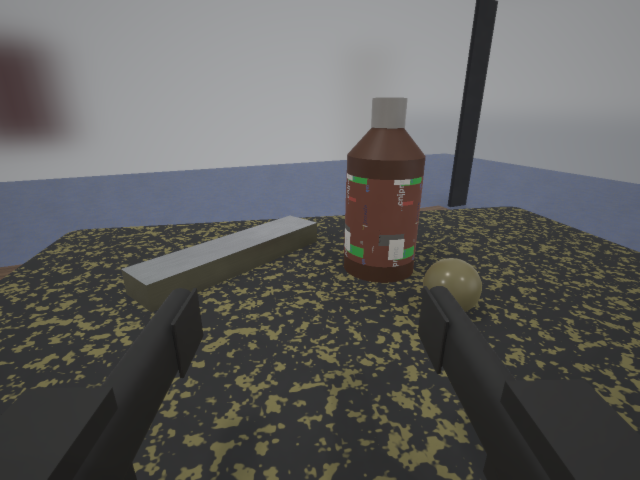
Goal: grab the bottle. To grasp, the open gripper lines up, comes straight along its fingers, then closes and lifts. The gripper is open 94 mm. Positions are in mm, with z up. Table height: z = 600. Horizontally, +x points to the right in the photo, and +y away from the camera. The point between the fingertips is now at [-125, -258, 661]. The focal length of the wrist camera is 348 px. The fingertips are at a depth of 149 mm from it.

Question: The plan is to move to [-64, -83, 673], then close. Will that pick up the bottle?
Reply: Yes

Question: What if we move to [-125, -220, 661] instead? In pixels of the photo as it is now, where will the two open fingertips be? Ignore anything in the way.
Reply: [223, 272] and [400, 270]

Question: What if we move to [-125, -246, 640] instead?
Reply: [214, 335] and [408, 332]

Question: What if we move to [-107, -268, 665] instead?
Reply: [235, 316] and [470, 314]

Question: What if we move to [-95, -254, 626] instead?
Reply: [274, 372] and [471, 369]

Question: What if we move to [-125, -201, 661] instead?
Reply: [232, 257] and [393, 256]

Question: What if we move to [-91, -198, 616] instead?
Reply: [293, 321] and [440, 319]

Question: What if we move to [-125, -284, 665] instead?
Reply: [175, 344] and [440, 340]

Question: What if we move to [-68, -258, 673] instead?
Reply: [334, 288] and [557, 286]
